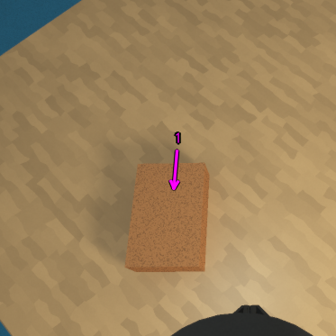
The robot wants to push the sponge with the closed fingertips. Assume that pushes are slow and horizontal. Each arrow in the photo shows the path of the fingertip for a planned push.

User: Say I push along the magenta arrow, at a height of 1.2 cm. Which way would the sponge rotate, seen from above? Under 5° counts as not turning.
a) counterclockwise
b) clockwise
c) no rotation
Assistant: c
